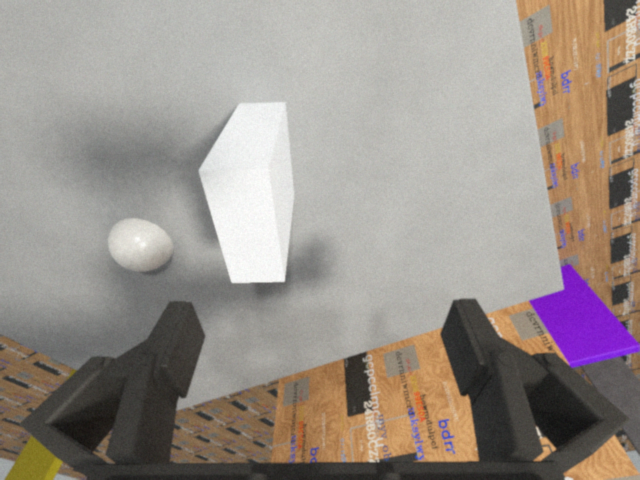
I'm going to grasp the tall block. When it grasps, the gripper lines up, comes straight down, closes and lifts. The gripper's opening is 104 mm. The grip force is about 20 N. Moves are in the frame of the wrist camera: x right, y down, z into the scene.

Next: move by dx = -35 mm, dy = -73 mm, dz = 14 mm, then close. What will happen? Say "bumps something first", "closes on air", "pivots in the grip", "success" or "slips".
success

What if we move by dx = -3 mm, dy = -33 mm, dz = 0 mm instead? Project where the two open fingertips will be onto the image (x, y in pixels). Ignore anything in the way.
[192, 241] and [438, 239]

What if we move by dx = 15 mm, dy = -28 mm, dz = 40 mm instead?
[254, 249] and [444, 248]

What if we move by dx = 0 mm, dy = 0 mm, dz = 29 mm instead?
[219, 305] and [422, 303]

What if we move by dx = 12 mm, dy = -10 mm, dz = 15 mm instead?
[238, 289] and [459, 287]
